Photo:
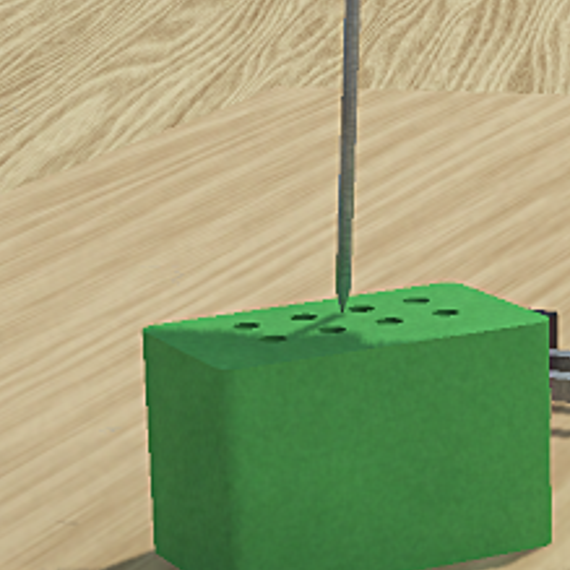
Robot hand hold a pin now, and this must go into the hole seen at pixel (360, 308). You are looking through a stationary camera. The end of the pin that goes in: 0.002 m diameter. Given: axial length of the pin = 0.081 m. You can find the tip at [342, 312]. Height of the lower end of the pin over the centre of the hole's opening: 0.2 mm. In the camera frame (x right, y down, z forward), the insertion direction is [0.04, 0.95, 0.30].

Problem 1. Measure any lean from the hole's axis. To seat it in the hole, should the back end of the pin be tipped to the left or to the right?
left
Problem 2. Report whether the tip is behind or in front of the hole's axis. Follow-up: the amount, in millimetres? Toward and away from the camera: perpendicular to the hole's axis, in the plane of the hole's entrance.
2.2 mm in front
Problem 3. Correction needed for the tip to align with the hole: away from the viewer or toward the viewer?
Away
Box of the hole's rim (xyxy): [346, 305, 374, 312]
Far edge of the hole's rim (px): [360, 305]
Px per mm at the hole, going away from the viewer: 1.8
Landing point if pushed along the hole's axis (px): [342, 313]
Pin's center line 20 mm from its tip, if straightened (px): [336, 159]
